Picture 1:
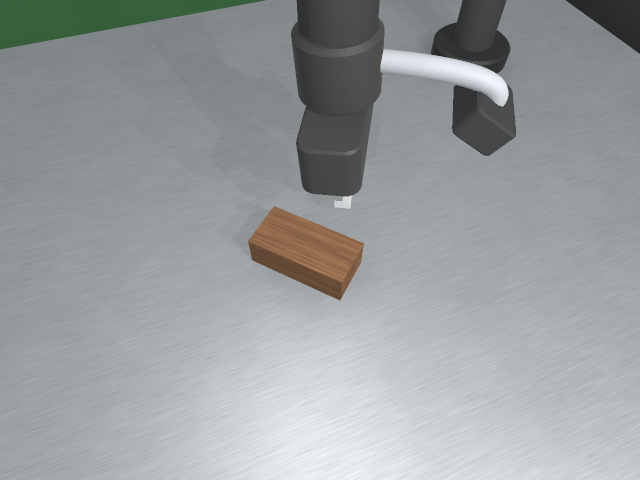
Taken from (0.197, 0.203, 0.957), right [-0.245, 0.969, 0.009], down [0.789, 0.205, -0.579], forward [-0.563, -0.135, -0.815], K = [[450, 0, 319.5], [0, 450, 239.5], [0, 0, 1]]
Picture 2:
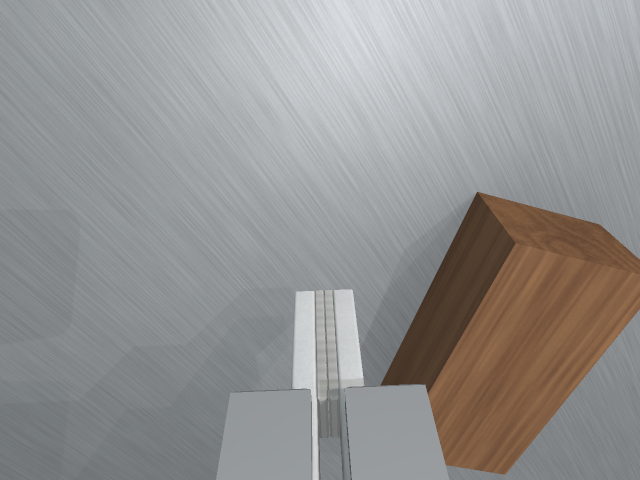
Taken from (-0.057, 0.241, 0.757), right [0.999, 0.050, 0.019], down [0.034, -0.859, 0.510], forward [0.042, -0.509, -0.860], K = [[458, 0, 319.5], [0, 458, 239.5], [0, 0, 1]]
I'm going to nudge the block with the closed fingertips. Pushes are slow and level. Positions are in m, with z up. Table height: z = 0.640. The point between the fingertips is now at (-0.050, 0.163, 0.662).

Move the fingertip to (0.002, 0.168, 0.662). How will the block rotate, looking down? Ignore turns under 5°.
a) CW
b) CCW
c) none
a
